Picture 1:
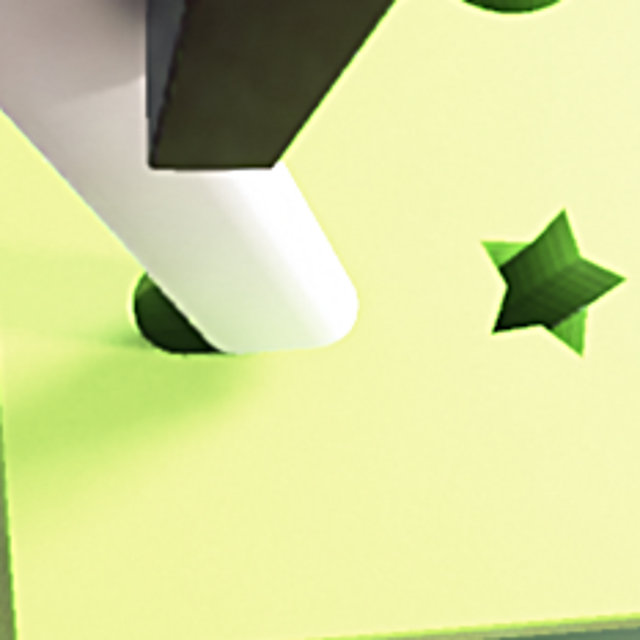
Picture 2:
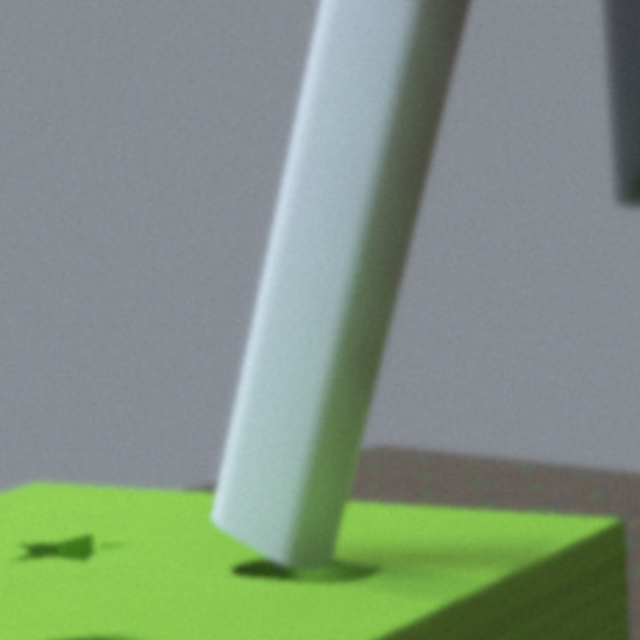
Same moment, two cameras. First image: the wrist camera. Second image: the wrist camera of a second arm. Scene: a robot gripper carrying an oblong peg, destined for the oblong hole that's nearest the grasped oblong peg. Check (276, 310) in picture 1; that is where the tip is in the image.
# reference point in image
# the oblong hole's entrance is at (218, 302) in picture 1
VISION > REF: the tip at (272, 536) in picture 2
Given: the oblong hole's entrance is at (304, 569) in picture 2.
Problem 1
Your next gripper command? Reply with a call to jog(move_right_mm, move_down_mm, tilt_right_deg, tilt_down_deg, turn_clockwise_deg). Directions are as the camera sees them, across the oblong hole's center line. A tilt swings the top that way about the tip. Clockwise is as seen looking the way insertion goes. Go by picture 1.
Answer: jog(-4.2, -1.1, 22, 4, -4)
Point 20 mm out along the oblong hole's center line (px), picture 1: (266, 236)
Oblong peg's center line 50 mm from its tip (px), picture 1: (82, 42)
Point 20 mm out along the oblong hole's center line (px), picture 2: (289, 341)
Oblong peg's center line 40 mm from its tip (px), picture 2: (371, 105)
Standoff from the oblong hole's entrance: 2.4 mm
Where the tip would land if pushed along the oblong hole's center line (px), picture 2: (274, 562)
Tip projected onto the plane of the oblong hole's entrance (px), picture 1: (270, 317)
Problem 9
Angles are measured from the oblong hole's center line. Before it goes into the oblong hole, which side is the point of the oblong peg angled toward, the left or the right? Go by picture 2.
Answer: It's angled toward the left.
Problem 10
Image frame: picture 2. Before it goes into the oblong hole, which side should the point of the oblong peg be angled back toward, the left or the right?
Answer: It should be angled back toward the right.
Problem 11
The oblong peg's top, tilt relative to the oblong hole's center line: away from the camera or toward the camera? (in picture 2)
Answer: Toward
